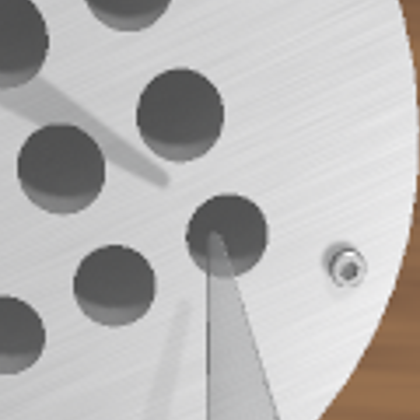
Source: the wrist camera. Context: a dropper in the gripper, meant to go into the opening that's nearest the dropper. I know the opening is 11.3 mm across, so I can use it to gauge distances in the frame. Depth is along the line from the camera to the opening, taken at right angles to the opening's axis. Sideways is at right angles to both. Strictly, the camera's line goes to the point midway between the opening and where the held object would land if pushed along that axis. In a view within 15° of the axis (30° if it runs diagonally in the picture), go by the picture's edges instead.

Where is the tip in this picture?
x=214, y=240
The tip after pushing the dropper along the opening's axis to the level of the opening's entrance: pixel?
x=206, y=221
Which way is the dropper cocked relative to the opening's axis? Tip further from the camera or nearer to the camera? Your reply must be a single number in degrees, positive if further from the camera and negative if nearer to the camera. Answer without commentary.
-10
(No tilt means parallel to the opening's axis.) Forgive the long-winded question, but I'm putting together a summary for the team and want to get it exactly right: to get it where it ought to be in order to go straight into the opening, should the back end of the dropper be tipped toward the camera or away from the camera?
Toward
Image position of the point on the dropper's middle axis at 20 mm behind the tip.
x=229, y=336
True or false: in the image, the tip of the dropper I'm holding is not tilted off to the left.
True
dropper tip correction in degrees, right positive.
-9
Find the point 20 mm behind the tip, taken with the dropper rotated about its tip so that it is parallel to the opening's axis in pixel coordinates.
x=242, y=302
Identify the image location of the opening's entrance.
x=227, y=236
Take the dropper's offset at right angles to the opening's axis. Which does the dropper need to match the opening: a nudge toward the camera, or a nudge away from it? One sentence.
It needs a nudge away from the camera.
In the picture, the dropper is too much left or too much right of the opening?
Too much left
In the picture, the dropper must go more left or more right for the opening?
More right
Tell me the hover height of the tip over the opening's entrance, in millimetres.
6.6
